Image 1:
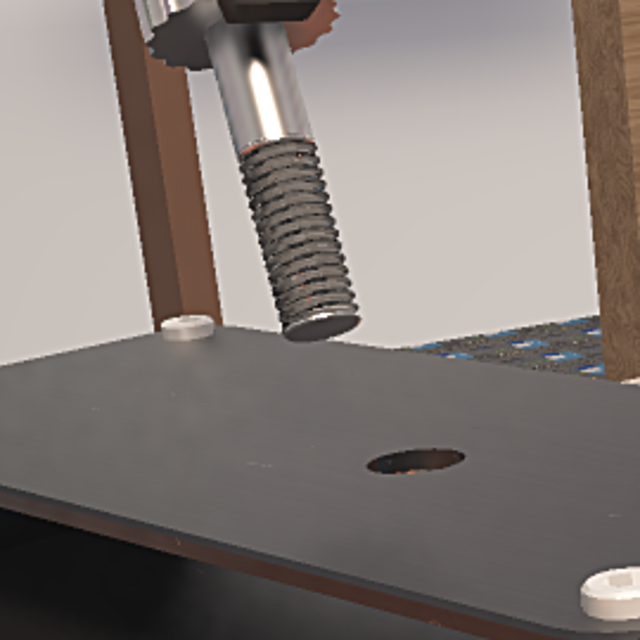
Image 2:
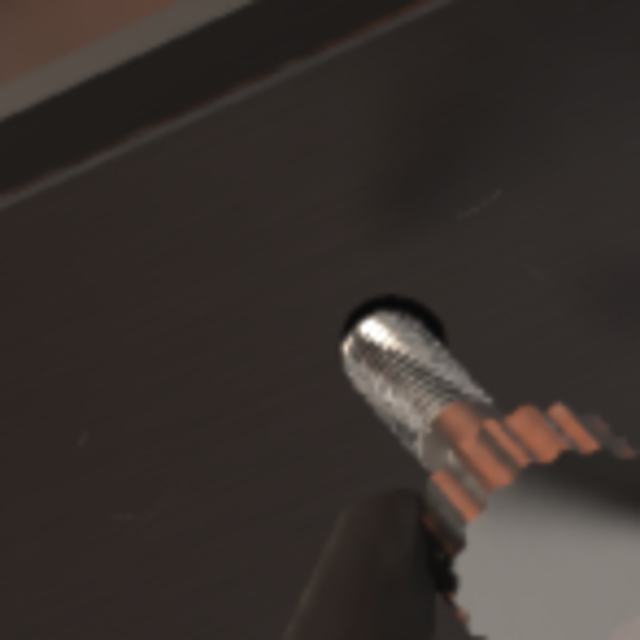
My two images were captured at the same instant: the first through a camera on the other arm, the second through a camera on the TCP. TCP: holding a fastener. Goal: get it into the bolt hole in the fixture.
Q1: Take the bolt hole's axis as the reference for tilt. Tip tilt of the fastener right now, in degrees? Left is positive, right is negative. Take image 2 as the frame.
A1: +25.4°
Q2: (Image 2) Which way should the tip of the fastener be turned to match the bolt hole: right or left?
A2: Right
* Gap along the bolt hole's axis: 10.7 mm
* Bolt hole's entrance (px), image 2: (394, 340)
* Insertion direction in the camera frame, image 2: [-0.01, -0.59, 0.81]
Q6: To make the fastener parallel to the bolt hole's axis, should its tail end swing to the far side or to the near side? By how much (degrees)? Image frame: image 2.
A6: 8.8° to the far side
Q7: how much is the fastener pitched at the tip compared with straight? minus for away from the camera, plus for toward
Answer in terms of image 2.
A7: -8.8°
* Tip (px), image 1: (323, 329)
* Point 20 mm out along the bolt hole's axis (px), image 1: (383, 194)
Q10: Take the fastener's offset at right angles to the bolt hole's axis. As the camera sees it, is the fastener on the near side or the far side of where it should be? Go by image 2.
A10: the near side
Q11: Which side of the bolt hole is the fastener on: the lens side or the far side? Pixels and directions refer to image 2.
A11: the lens side
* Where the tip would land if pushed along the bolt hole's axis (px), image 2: (397, 272)
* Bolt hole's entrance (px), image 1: (415, 461)
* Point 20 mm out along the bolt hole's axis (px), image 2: (368, 495)
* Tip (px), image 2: (383, 350)
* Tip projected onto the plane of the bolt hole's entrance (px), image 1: (341, 471)
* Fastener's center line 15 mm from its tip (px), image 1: (272, 137)
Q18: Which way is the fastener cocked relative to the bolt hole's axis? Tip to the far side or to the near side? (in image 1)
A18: Near side
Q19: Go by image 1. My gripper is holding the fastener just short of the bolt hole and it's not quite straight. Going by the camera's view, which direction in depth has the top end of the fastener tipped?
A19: Away from the camera
